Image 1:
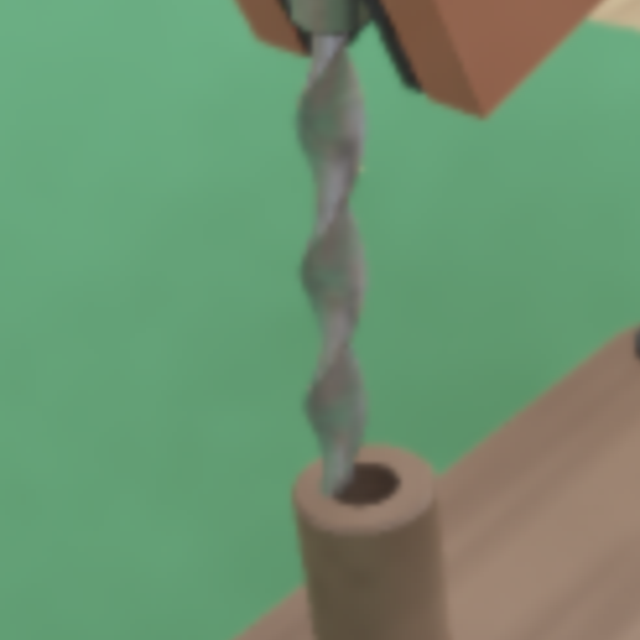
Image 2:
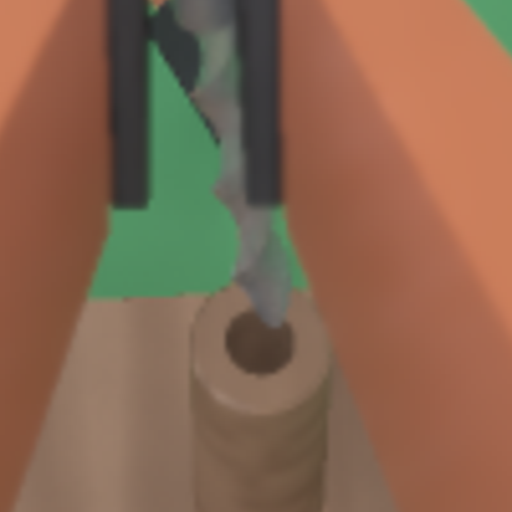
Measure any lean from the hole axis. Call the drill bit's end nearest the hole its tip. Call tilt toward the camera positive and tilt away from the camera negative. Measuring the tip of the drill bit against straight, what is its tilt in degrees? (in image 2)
-2°
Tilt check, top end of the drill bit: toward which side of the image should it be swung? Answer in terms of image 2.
Right
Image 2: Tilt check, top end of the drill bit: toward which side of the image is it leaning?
Left
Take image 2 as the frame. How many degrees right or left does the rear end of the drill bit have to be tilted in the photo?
6° right.
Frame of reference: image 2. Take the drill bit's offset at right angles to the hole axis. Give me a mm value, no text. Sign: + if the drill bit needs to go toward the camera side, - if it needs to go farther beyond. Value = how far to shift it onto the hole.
2.1
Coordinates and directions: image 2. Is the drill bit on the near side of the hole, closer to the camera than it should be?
No
